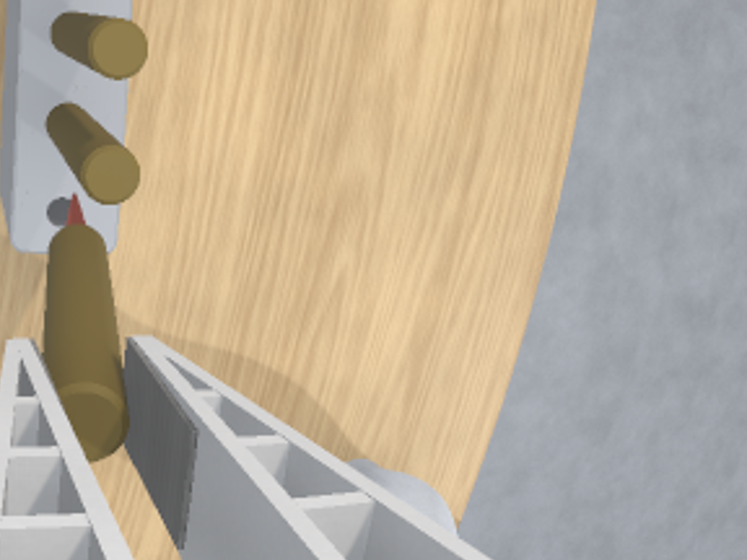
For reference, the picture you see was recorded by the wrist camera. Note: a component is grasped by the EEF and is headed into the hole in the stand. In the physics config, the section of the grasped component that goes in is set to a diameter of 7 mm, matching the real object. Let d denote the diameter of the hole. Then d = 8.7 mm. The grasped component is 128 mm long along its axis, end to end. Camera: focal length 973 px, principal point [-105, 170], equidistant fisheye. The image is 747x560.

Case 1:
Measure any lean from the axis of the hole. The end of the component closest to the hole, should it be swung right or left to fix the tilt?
It should be swung left.

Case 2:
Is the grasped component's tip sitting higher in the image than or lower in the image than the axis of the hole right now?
Higher

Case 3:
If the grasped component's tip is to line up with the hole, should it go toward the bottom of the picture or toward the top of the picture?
Down

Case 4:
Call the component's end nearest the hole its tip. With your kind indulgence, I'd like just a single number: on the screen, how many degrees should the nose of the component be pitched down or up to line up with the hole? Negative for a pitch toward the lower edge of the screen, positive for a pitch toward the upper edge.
-2°

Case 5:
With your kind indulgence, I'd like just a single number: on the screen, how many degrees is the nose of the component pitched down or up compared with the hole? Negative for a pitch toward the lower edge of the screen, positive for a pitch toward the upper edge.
+2°
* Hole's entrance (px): [61, 212]
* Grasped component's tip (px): [74, 196]
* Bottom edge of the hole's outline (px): [61, 227]
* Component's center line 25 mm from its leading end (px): [75, 221]
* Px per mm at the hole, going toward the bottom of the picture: 3.4
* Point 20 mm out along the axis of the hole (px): [69, 228]
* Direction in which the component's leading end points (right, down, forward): [0.17, -0.21, 0.96]

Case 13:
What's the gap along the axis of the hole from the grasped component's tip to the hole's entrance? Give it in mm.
Can't tell exactly from nearly end-on: probably 10 to 39 mm. A look from the side would help.
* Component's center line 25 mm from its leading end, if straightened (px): [87, 217]
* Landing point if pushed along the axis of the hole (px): [63, 177]
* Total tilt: 6°
